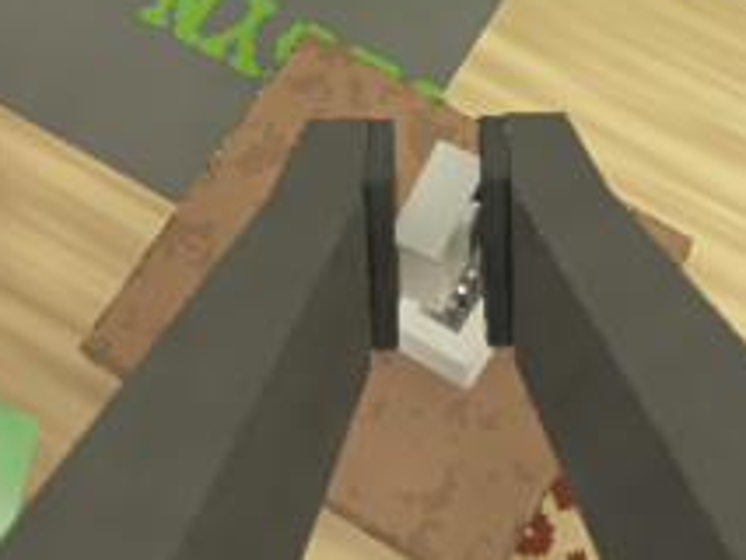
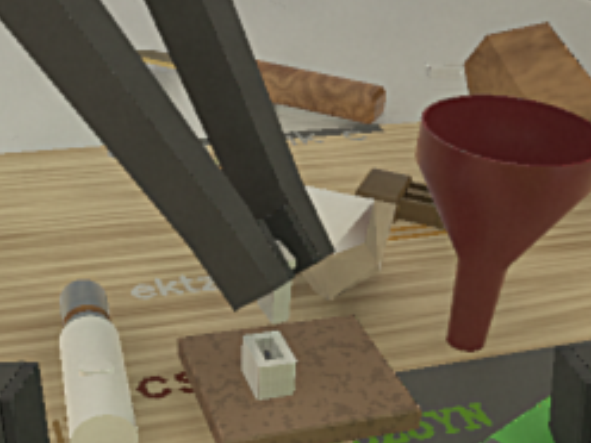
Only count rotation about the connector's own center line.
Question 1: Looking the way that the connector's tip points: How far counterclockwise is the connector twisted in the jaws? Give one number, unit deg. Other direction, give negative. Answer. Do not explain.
-27.6
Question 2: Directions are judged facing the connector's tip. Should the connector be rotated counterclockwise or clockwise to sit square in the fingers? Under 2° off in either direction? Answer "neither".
Clockwise
